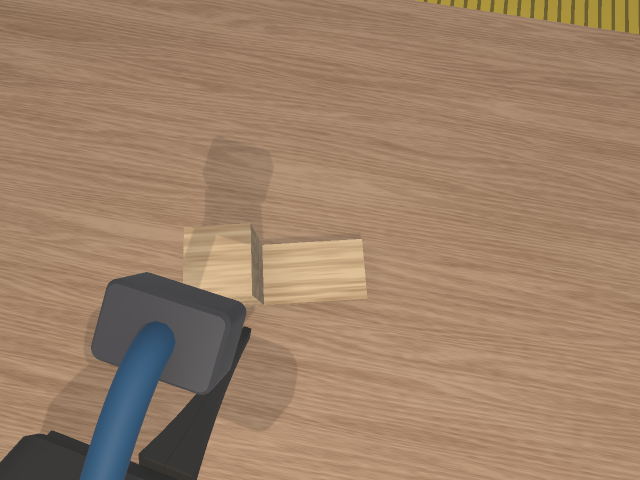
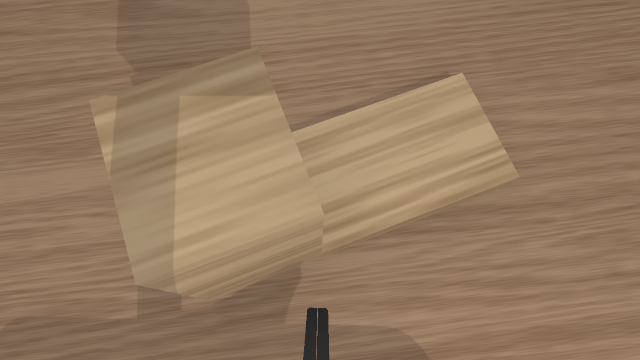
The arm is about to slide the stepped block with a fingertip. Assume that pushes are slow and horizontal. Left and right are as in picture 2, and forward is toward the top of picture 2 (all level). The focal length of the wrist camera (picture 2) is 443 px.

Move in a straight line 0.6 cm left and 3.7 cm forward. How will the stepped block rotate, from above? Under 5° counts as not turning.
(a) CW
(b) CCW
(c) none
b

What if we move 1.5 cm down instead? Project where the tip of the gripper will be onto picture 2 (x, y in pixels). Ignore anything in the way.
[317, 319]

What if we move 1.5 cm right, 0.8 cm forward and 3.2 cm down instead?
[356, 295]
